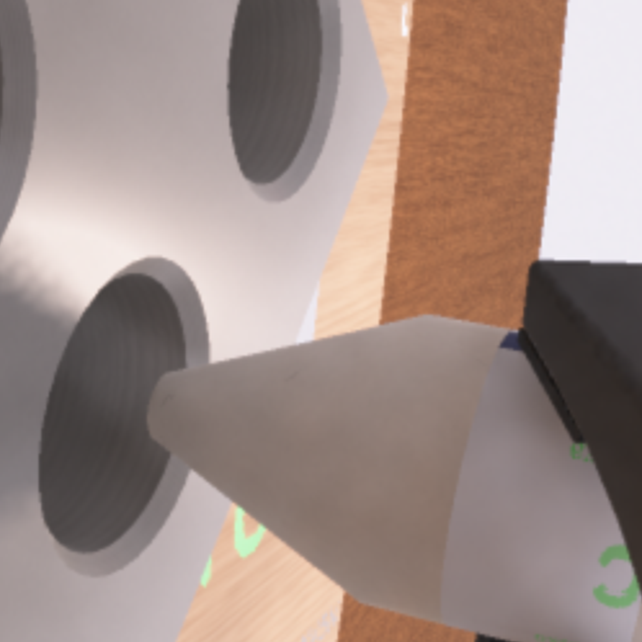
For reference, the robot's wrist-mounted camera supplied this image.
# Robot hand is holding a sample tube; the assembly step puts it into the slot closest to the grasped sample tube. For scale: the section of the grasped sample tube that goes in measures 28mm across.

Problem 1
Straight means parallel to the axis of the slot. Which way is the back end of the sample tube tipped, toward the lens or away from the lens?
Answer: Away from the lens
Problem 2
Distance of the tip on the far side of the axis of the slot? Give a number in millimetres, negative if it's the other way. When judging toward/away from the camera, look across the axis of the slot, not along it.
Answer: 3.2
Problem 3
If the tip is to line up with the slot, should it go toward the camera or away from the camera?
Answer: toward
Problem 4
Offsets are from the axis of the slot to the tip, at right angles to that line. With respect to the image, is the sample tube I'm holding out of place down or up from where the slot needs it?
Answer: up
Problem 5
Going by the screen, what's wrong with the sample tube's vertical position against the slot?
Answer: It's high
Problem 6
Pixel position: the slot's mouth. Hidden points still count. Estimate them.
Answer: [133, 419]
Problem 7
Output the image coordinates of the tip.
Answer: [163, 406]
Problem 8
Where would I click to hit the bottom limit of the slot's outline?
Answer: [100, 558]
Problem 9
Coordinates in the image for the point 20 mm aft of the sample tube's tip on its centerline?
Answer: [349, 448]
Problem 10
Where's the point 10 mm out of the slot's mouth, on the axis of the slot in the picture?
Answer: [222, 441]
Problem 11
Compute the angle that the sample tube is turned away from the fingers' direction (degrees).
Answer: 65
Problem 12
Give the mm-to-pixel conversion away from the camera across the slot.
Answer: 4.7
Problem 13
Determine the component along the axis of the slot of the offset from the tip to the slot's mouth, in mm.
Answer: 1.3
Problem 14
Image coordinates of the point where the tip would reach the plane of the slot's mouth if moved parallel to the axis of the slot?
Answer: [152, 403]
